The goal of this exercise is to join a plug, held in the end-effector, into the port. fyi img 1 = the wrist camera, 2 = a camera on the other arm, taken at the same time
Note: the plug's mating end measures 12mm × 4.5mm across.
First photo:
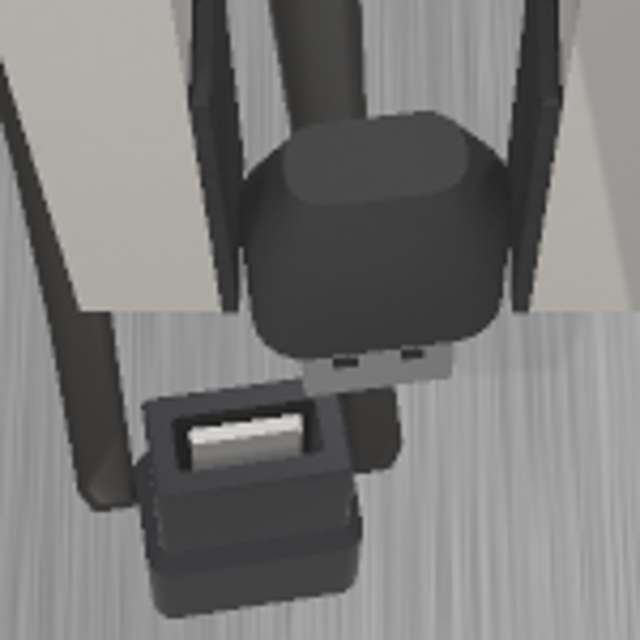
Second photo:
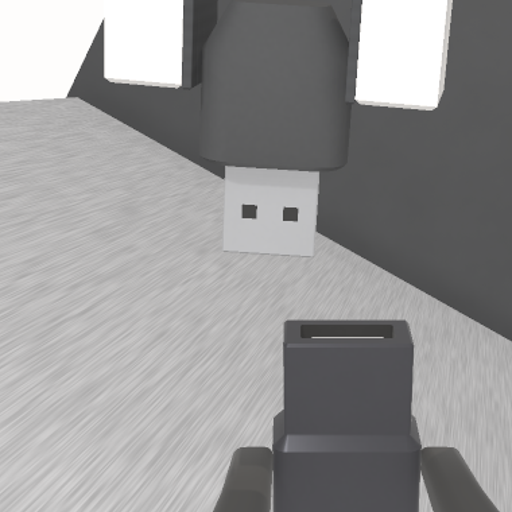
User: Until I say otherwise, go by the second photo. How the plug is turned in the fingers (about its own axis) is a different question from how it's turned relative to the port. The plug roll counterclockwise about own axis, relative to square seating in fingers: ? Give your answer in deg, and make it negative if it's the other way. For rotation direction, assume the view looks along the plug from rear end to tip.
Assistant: 8
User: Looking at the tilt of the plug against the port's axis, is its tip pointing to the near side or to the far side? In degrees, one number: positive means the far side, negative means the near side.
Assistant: 0
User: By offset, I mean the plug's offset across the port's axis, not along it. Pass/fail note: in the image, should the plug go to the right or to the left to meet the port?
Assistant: To the right
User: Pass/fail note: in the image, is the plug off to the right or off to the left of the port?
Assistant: Off to the left
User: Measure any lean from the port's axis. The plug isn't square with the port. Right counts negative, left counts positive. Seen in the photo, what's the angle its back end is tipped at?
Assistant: -3°
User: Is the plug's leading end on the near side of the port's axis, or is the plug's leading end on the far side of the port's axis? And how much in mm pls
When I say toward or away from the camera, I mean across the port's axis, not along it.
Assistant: Far side, 0.1 mm
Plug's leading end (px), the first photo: [375, 363]
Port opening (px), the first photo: [247, 435]
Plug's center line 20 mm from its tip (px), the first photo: [375, 244]
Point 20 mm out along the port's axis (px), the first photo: [246, 330]
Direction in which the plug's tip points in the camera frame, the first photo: [0.00, 0.41, 0.91]
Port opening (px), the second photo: [347, 331]
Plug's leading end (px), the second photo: [268, 250]
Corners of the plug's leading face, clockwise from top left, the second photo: [224, 242], [314, 248], [313, 258], [221, 252]
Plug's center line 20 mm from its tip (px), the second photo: [276, 98]
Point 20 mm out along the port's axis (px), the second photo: [349, 186]
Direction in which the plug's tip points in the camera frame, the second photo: [-0.06, 0.94, 0.35]
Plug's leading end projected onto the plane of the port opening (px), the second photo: [269, 330]
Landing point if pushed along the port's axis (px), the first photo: [368, 420]
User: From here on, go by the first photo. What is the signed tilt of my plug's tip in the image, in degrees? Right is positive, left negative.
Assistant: 3°
